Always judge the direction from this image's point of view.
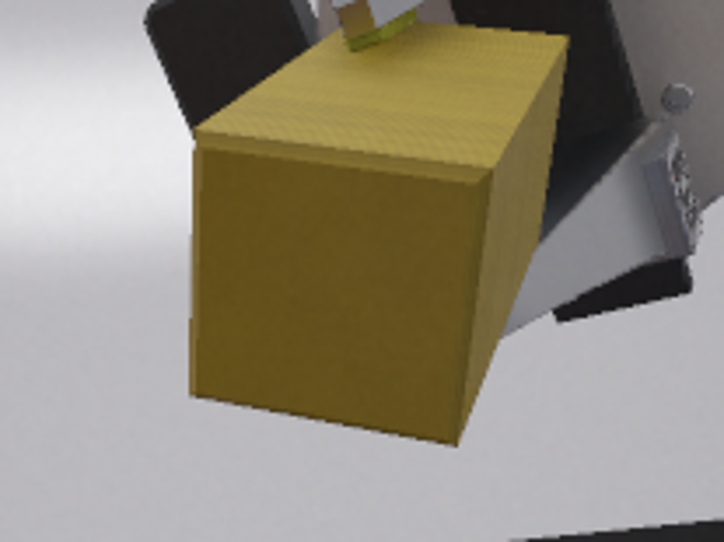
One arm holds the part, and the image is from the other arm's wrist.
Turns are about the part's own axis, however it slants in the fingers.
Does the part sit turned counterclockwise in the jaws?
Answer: No
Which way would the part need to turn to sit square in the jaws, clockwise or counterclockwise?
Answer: Counterclockwise
